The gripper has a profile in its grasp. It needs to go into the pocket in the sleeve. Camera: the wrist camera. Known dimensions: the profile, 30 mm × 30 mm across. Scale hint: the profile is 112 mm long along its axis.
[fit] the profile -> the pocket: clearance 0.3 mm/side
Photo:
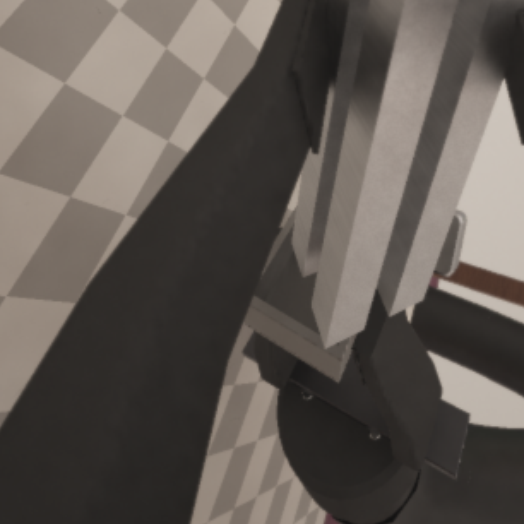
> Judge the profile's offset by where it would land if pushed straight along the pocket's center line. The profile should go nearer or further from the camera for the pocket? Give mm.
Further, 6 mm.

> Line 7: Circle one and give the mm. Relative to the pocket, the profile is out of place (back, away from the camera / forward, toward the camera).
Forward, toward the camera, 6 mm

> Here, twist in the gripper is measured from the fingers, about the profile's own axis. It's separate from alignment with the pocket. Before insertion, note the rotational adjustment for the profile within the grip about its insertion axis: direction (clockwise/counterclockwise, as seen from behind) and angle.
Clockwise, 28.0°

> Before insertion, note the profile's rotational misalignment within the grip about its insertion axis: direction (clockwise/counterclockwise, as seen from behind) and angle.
Counterclockwise, 28.0°

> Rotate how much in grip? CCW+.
-28.0°

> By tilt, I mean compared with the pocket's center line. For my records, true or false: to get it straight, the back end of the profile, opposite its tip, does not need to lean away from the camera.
True

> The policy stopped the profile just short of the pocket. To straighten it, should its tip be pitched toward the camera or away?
Its tip should be pitched away from the camera.

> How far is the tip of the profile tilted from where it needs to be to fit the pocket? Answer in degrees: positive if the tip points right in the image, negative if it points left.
-5.0°

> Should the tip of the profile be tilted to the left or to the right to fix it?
The tip should be tilted to the right.

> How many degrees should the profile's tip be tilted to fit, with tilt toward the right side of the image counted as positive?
5.0°

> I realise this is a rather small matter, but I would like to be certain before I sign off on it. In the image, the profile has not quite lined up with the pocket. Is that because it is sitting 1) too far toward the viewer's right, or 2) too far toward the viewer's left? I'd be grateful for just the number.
1
